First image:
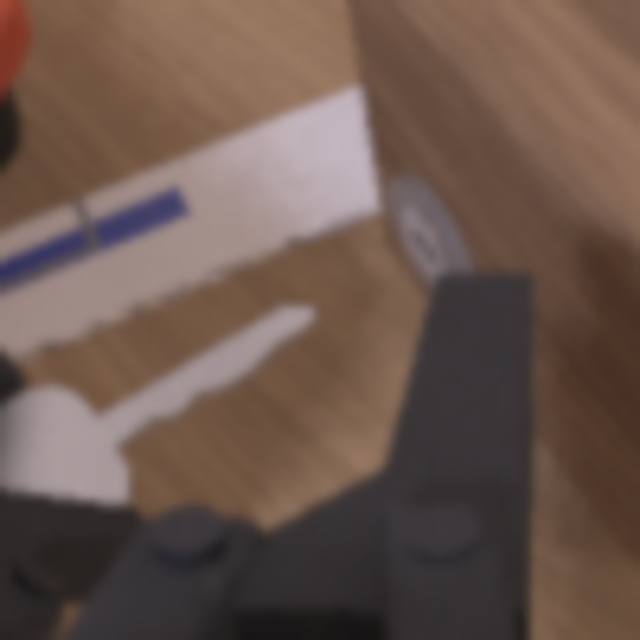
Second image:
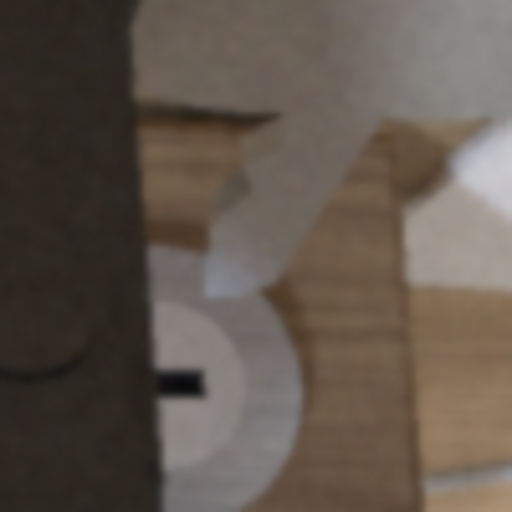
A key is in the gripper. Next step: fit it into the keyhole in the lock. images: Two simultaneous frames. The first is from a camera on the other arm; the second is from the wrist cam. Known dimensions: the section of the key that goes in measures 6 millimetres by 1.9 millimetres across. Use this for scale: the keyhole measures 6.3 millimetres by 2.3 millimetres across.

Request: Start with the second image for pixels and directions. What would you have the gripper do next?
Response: Tilt the key's tail end 2.5 degrees right, pivoting on its tip. Move the key 2 mm down in the image. Then slide it straight in.

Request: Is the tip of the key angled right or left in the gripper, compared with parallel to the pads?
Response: left

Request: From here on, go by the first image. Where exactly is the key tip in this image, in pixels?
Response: (313, 315)

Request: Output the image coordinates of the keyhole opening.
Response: (425, 246)

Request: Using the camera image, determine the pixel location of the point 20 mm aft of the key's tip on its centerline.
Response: (187, 390)

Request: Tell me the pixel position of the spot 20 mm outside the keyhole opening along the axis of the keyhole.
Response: (298, 313)

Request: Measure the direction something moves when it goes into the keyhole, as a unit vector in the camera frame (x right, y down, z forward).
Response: [0.82, -0.45, 0.35]

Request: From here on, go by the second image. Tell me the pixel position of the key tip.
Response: (218, 282)

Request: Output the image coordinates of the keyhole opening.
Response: (162, 383)

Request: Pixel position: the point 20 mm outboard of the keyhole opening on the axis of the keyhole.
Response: (227, 302)

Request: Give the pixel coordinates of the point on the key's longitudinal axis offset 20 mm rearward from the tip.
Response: (283, 173)

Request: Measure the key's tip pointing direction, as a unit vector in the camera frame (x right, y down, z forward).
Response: [-0.13, 0.45, 0.88]

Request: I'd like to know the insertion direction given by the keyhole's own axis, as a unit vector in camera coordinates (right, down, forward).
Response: [-0.17, 0.43, 0.89]

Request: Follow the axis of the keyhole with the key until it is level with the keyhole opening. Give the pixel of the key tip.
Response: (160, 357)

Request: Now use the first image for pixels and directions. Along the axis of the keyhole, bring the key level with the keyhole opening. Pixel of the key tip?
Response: (426, 255)

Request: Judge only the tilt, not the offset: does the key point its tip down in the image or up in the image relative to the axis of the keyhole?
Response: up

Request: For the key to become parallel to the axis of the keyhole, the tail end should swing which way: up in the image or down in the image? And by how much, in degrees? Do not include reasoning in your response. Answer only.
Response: 2.7 degrees up
